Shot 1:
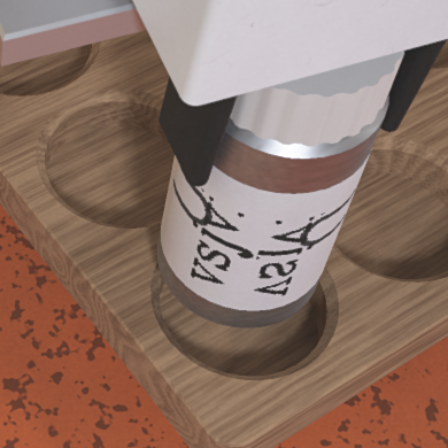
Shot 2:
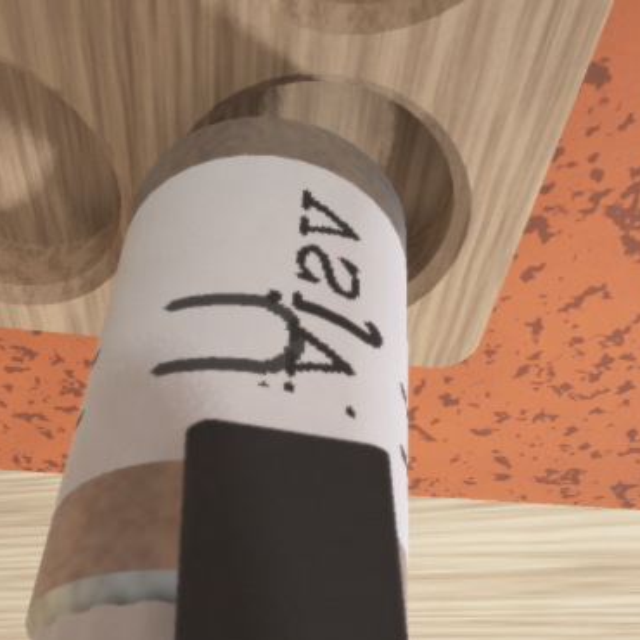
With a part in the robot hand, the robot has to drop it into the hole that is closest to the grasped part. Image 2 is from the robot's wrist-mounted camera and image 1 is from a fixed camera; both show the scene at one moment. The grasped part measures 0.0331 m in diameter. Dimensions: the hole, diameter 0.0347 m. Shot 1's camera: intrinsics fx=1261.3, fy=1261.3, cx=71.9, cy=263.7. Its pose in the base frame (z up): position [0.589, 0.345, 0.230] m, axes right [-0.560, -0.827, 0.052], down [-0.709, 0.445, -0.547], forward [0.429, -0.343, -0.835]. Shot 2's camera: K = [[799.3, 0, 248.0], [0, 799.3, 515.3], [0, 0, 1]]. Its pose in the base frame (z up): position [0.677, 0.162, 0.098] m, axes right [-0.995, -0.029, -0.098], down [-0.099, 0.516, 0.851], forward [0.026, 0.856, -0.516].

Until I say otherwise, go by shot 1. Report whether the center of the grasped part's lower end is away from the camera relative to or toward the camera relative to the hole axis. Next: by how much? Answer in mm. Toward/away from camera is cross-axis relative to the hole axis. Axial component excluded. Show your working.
Shot 1: leading end at x=236, y=262, hole at x=244, y=296
Shot 2: leading end at x=269, y=233, hole at x=314, y=223
Let g be the gap along the axis, d the offset away from shot 1's camera, and s the offset to the right in shot 1
s ≈ -3.5 mm
In shot 1 it looks 6.0 mm out along the axis: 0.55 g + 0.83 d + 0.01 s = 6.0
In shot 2 it looks 1.5 mm out along the axis: 0.62 g - 0.63 d - 0.46 s = 1.5
Solving: g = 4.3 mm, d = 4.4 mm
Answer: Away, 4.4 mm

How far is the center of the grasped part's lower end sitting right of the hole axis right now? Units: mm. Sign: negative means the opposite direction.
-3.5

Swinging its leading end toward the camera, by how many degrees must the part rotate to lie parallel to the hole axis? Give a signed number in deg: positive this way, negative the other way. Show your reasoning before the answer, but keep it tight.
If it were straight, the part would be seen about 35° from end-on
It's seen about 35° from end-on
Its back end leans 35 - 35 = 0°
Answer: 0

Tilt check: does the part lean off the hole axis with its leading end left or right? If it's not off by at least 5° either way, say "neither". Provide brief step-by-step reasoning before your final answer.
Leading end at x=236, y=262
50 mm back along its center line: x=284, y=102
If it were straight, that would be at x=284, y=102
The difference has a component of 0.0 px left
At about 5.9 px/mm, that's 0.0 / 5.9 = 0.0 mm
Its back end leans asin(0.0 / 50) = 0° that way
Answer: neither
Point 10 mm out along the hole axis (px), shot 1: x=253, y=269
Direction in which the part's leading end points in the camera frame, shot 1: [-0.05, 0.55, 0.84]
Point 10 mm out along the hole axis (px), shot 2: x=310, y=277
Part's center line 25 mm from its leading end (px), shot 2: x=249, y=388
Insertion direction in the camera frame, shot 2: [0.10, -0.85, 0.52]
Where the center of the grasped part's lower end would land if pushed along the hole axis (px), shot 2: x=272, y=210
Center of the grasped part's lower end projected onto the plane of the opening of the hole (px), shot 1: x=233, y=274
